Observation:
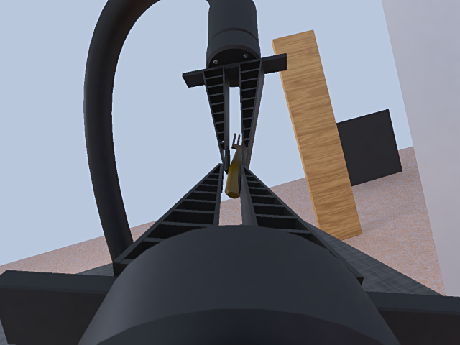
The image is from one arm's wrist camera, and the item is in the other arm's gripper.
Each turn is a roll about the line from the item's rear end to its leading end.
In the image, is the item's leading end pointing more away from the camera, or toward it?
toward
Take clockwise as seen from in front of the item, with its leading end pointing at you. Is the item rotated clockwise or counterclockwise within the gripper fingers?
clockwise
